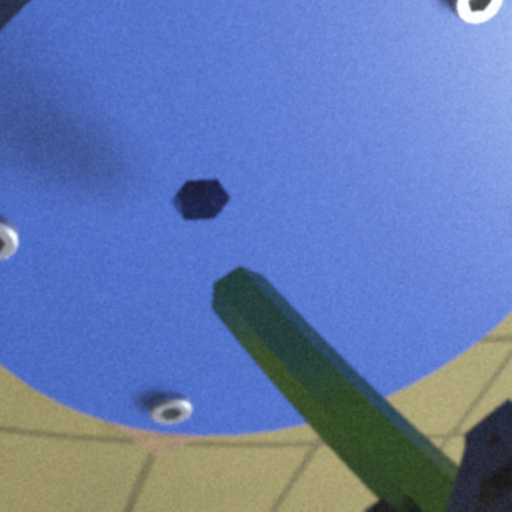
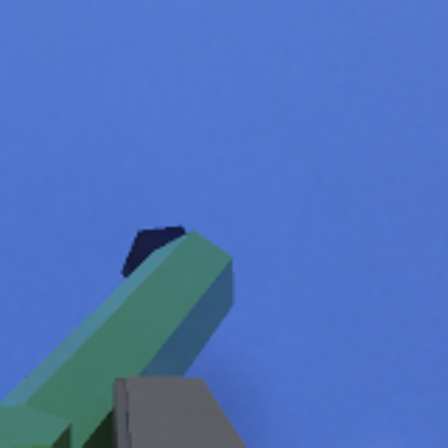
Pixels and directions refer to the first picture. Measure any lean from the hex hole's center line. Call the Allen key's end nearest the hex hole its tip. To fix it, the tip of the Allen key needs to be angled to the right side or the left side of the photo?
It needs to be angled to the right side.
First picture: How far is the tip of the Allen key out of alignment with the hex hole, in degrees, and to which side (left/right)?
15.6 degrees, left
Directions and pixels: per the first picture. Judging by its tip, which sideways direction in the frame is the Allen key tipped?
Left
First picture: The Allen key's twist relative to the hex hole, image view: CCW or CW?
CCW
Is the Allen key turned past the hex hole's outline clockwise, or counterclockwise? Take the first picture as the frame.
counterclockwise
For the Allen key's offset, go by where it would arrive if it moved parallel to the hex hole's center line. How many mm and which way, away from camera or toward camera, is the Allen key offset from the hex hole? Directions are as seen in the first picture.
3 mm away from the camera.
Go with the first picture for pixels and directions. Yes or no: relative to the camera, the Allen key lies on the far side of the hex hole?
Yes
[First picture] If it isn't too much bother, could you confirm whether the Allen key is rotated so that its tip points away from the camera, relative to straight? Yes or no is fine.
Yes
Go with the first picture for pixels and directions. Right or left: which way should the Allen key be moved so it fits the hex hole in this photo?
left
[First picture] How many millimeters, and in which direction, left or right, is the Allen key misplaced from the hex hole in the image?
1 mm, right
